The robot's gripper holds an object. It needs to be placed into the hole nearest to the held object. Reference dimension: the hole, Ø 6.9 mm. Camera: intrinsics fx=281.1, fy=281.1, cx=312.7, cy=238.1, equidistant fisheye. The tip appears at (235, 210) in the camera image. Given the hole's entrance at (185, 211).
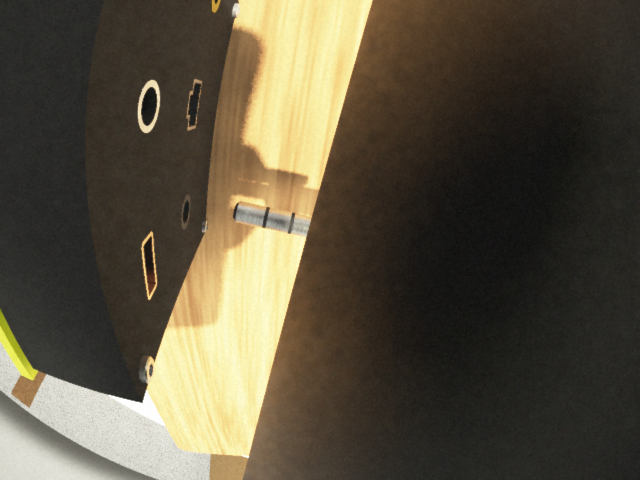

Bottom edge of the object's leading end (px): (233, 218)
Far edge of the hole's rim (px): (188, 212)
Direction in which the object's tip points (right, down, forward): [-0.97, -0.22, -0.12]
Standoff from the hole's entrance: 14.9 mm
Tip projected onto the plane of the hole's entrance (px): (186, 205)
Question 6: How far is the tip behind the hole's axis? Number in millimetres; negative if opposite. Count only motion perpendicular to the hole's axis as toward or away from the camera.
-0.1
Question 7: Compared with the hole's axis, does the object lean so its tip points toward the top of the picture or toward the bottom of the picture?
Up
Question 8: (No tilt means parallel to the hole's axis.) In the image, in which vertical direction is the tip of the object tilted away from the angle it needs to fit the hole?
Up
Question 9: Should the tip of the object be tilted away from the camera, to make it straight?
No
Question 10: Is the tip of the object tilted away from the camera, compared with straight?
Yes
